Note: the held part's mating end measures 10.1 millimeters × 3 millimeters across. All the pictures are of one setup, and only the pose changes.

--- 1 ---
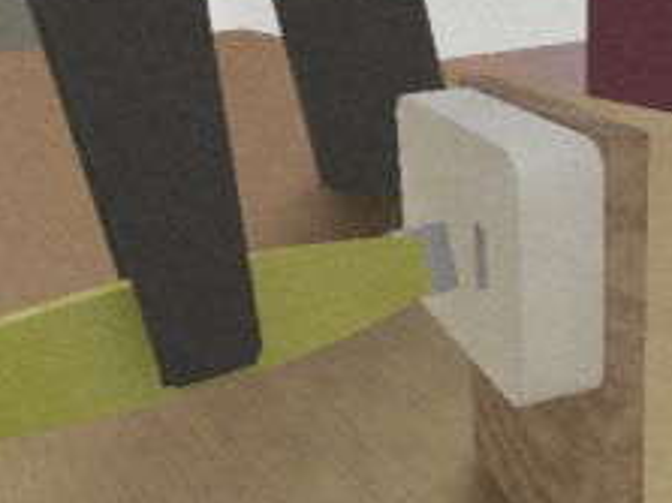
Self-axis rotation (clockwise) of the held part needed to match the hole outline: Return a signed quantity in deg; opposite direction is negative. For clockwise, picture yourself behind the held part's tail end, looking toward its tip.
17
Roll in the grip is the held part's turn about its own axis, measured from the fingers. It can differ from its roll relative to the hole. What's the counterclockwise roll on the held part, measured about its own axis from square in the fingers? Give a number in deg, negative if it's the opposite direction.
0
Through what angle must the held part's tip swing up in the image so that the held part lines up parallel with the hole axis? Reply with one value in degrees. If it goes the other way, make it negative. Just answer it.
-5
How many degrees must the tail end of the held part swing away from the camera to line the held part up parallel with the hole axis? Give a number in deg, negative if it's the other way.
15
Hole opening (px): [480, 261]
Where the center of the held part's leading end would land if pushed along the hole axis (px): [478, 248]
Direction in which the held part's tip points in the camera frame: [0.79, -0.19, 0.58]

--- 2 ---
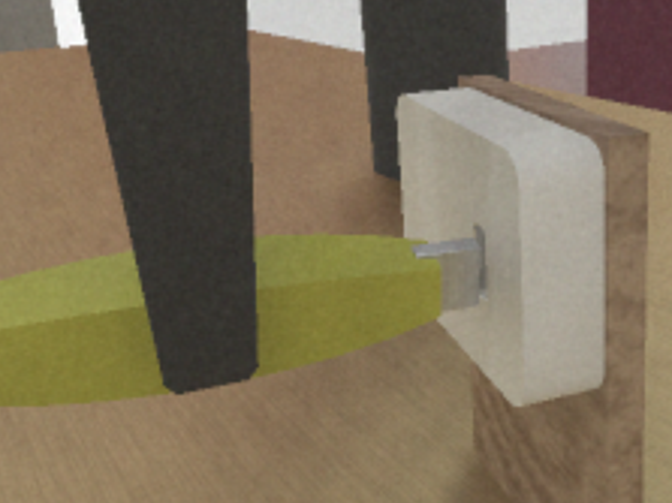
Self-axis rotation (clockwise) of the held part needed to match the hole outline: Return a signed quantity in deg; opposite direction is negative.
-12
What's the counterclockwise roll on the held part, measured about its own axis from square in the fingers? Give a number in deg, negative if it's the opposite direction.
-12
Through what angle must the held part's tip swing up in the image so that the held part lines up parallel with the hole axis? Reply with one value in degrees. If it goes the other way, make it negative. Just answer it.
2
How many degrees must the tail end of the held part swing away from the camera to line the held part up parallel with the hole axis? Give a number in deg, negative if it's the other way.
-3
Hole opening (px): [480, 261]
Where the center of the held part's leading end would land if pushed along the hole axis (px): [491, 269]
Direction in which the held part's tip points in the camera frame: [0.95, -0.12, 0.29]

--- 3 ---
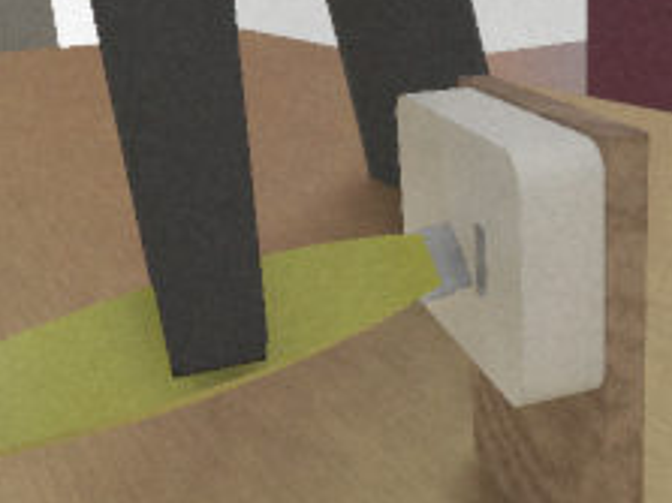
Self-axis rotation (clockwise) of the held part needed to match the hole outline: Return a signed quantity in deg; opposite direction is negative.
32
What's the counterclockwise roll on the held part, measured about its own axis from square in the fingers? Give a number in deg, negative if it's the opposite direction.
2
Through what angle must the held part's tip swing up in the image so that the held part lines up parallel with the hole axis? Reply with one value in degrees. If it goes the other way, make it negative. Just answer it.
-7
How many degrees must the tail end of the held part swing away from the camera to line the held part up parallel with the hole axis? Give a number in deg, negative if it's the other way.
10
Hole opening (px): [480, 261]
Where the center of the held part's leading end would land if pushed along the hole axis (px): [477, 251]
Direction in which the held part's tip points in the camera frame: [0.83, -0.24, 0.51]

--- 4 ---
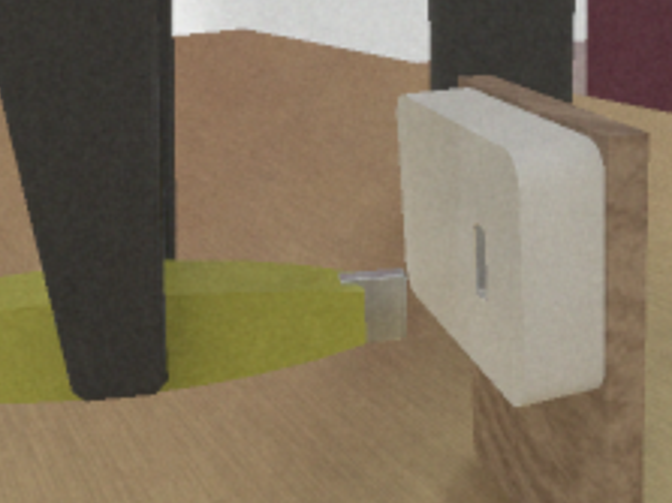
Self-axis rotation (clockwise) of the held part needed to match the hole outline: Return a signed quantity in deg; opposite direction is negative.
0
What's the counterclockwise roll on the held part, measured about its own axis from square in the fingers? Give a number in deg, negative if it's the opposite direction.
0
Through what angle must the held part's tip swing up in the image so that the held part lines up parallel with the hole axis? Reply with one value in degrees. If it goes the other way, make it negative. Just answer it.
6
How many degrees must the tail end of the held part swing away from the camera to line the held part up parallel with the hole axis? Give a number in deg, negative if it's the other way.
-6
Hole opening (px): [480, 261]
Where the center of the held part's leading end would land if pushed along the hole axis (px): [479, 289]
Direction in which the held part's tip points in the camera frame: [0.97, -0.06, 0.23]

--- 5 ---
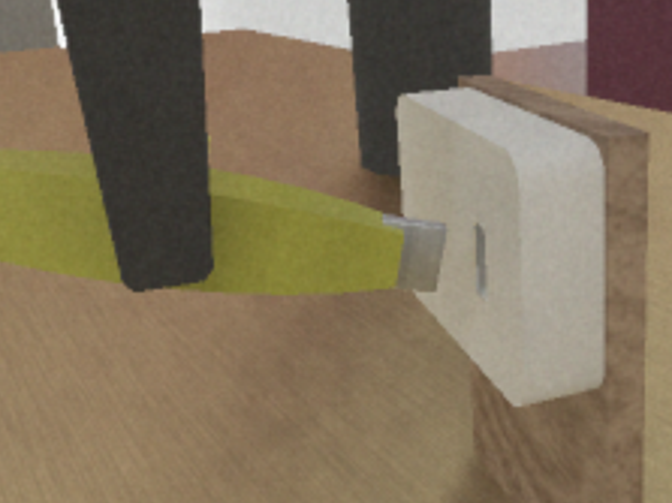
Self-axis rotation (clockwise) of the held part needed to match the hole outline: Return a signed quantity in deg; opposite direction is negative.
0
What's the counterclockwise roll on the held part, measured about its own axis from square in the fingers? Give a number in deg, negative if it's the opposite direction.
-2
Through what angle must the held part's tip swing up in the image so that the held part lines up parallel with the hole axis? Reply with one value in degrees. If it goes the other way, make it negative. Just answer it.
17
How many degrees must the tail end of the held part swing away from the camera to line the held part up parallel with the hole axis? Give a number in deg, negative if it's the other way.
-7
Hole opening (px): [480, 261]
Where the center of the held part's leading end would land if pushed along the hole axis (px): [479, 251]
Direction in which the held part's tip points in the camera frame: [0.97, 0.14, 0.19]

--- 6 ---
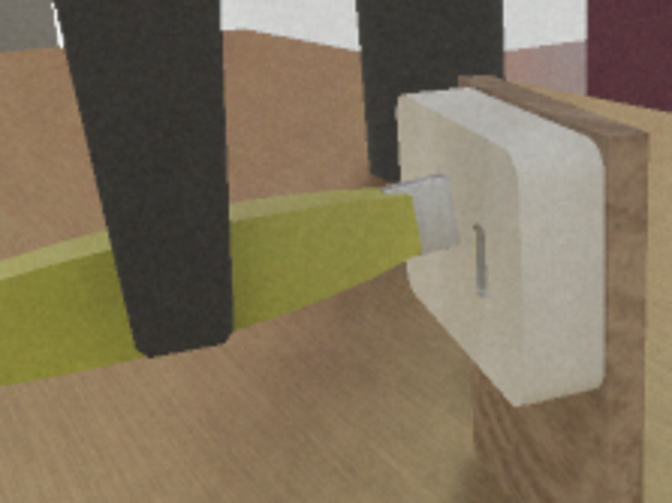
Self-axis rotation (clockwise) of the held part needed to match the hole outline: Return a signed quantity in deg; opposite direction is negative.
6
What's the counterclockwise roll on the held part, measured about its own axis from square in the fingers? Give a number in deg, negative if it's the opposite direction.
6
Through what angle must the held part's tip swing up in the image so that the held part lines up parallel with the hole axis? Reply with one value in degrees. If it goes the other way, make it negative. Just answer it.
-5
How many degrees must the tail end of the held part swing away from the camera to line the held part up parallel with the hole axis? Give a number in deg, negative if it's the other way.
-2
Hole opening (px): [480, 261]
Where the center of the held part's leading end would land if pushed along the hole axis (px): [486, 203]
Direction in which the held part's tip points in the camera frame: [0.92, -0.23, 0.32]

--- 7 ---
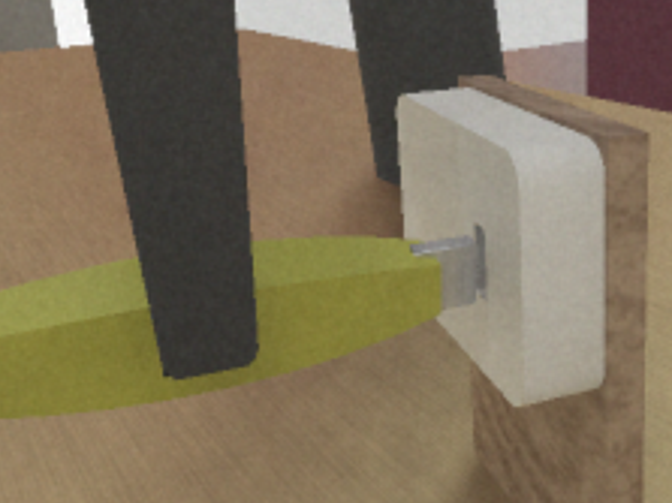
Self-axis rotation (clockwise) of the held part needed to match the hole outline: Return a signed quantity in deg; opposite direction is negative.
-8
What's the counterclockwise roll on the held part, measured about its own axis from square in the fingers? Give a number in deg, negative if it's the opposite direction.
-24
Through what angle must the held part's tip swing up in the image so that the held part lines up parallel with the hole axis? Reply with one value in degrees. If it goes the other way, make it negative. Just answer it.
0
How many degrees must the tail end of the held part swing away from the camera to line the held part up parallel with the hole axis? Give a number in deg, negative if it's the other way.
0
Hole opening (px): [480, 261]
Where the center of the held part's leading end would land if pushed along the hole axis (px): [487, 266]
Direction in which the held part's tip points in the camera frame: [0.93, -0.14, 0.35]
